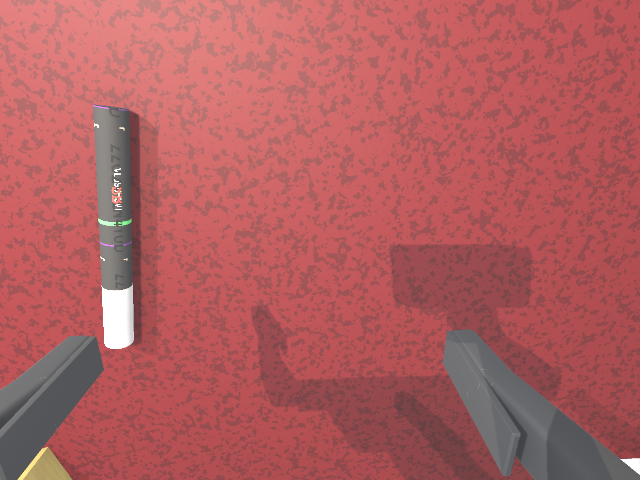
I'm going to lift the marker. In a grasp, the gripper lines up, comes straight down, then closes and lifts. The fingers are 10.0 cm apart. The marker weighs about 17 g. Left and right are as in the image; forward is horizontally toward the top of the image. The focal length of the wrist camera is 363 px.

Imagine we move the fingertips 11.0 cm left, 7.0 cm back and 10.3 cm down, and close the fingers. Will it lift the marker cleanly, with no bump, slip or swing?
No

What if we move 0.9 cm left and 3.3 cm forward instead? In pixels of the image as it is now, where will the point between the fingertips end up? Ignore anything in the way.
(234, 242)
